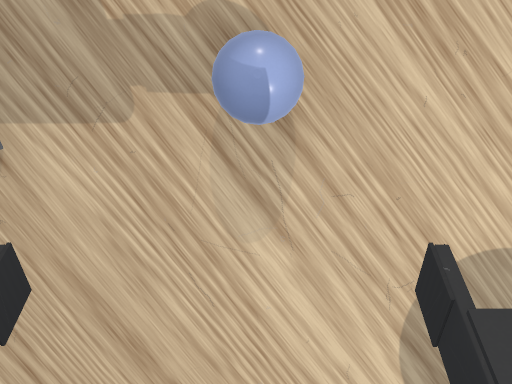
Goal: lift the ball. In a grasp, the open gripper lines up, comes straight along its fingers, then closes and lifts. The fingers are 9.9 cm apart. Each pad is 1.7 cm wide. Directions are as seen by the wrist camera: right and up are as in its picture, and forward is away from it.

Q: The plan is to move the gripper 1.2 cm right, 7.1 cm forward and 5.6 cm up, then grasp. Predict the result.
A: It's held firmly, and lifts cleanly.

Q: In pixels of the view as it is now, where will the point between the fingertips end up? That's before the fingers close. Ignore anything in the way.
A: (264, 96)

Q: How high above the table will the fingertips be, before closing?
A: 1.9 cm

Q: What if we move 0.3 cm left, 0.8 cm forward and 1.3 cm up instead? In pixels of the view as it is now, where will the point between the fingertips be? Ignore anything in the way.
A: (213, 214)

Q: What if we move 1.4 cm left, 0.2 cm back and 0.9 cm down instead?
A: (164, 306)
